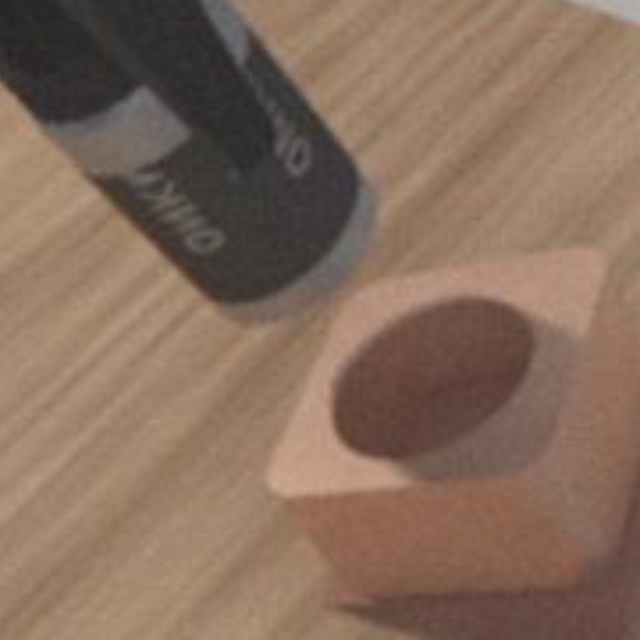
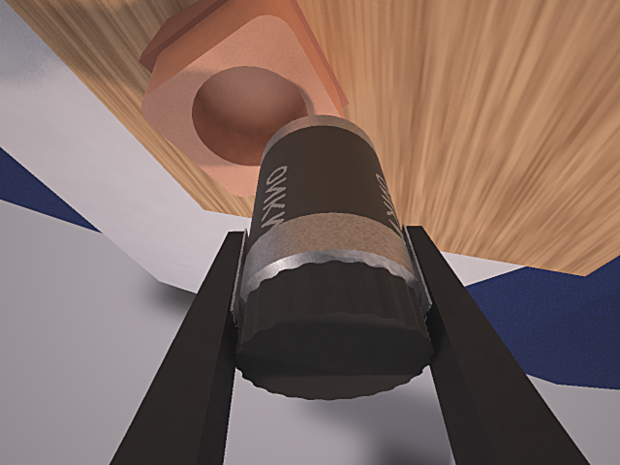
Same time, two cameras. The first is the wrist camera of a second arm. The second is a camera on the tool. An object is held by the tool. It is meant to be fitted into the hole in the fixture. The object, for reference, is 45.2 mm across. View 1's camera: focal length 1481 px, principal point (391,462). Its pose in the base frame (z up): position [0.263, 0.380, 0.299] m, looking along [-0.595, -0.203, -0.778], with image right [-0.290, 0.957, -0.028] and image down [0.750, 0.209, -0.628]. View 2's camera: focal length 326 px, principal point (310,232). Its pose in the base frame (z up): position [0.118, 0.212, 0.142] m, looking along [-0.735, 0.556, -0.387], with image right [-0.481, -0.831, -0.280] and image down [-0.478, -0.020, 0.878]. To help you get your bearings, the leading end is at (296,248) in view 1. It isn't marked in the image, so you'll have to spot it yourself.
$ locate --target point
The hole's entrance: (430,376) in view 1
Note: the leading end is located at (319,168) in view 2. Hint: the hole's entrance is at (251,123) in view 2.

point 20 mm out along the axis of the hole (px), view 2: (252,152)
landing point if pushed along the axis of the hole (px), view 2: (310,118)
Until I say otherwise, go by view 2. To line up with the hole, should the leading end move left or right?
left
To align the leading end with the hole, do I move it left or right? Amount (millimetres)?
left, 26 mm
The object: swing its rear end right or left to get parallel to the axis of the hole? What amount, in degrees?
right, 5 deg
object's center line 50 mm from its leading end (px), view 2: (326,265)
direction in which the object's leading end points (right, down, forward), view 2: [-0.02, -0.70, 0.72]
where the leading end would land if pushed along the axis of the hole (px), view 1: (361,350)
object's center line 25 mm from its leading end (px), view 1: (233,177)
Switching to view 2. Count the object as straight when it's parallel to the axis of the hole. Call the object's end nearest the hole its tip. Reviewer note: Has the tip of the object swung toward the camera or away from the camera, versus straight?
The tip has swung 10° away from the camera.
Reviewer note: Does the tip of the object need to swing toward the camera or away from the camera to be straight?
The tip needs to swing 10° toward the camera.
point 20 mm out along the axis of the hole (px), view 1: (391,312)
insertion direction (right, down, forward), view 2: [-0.11, -0.80, 0.59]
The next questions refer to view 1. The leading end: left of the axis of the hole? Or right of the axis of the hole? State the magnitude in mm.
left, 10 mm
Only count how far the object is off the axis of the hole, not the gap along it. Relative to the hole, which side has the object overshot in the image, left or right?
Left
